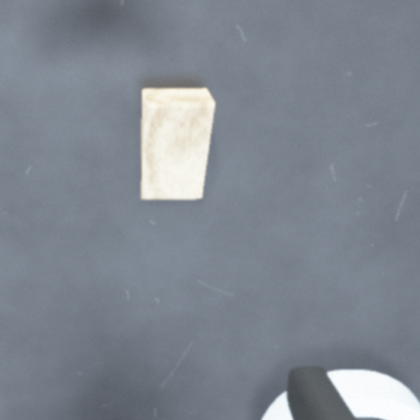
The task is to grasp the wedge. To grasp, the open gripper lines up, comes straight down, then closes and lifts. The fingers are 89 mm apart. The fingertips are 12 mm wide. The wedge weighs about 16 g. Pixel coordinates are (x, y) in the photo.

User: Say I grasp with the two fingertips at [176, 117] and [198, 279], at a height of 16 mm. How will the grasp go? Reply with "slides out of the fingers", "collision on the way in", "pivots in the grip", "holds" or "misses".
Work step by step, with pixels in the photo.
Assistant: Way in: a finger hits the wedge at [184, 110].
Answer: collision on the way in
